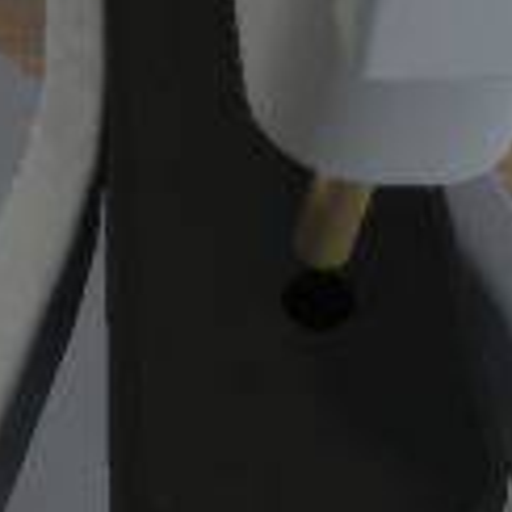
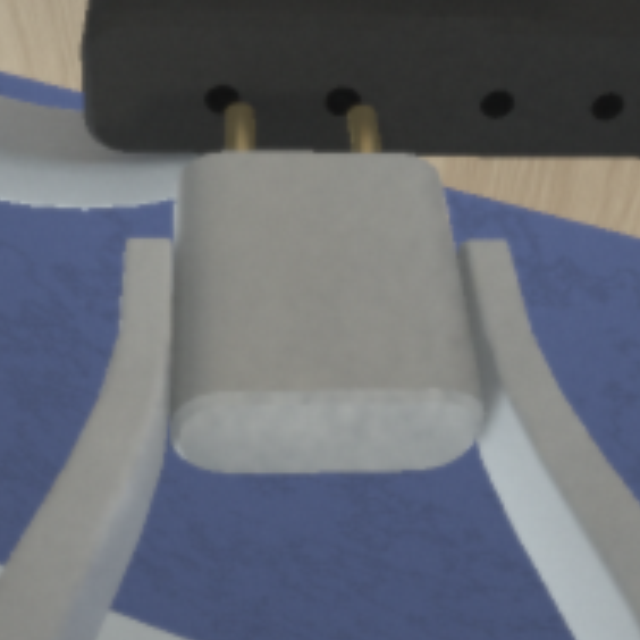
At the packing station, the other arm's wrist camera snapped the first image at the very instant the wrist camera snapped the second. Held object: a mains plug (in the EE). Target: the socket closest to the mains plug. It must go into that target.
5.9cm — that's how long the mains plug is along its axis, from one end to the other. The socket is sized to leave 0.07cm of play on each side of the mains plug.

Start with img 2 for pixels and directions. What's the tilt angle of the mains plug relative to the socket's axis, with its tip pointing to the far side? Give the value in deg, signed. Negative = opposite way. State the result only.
-5.9
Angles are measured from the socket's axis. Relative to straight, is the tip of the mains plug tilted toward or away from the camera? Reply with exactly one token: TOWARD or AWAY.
TOWARD
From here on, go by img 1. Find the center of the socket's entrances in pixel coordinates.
(304, 206)
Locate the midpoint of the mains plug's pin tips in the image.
(305, 158)
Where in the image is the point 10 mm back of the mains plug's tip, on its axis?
(332, 67)
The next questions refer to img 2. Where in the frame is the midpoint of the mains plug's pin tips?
(300, 112)
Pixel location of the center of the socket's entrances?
(282, 100)
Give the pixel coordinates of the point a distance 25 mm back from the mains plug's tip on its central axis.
(311, 232)
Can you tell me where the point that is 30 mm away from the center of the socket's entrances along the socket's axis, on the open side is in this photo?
(293, 229)
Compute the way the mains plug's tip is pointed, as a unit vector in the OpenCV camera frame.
[-0.01, -0.69, 0.72]
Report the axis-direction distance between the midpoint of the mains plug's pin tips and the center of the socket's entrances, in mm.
3 mm
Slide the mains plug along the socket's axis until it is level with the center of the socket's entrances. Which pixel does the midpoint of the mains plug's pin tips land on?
(299, 101)
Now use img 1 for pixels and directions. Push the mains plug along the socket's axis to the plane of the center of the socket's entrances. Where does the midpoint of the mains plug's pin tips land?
(302, 181)
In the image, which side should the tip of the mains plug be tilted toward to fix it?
Right
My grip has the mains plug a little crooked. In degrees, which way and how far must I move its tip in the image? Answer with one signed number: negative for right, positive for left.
-5.7°
